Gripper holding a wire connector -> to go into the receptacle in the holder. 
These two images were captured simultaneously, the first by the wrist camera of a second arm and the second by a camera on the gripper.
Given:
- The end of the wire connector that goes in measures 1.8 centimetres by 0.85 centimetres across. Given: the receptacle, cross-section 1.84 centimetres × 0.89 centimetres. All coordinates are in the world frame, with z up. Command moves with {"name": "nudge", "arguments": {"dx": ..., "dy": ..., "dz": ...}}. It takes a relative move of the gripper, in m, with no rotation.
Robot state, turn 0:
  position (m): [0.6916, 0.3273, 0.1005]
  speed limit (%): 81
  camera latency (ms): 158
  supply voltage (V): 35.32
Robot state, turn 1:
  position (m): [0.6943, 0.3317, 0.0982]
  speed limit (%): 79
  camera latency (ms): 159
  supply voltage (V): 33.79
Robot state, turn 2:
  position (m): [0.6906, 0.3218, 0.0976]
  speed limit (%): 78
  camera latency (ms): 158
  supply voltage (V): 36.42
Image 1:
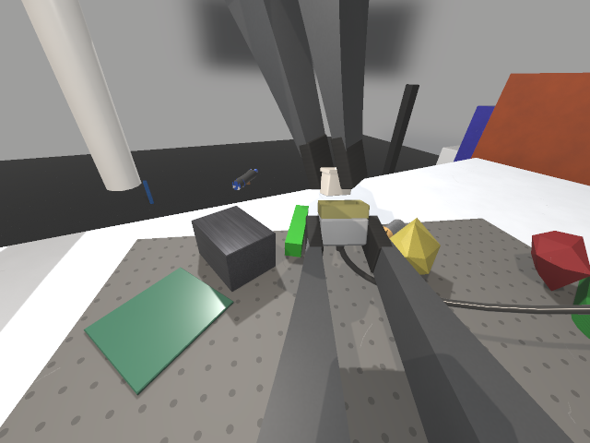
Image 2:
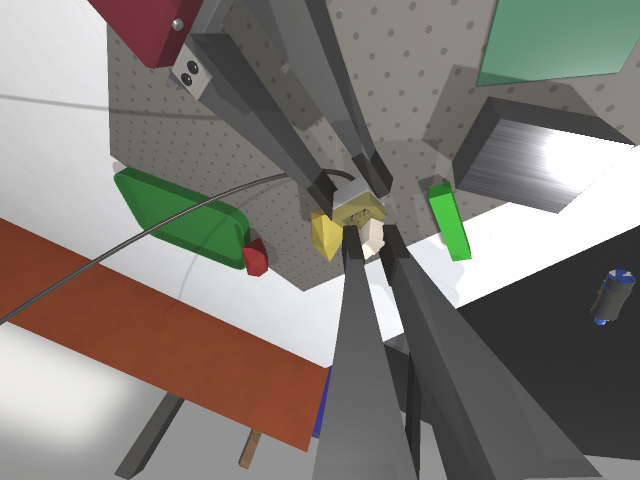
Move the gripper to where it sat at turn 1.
{"name": "nudge", "arguments": {"dx": 0.0037, "dy": 0.0099, "dz": 0.0006}}

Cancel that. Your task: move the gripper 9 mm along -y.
{"name": "nudge", "arguments": {"dx": 0.0000, "dy": -0.0090, "dz": 0.0000}}
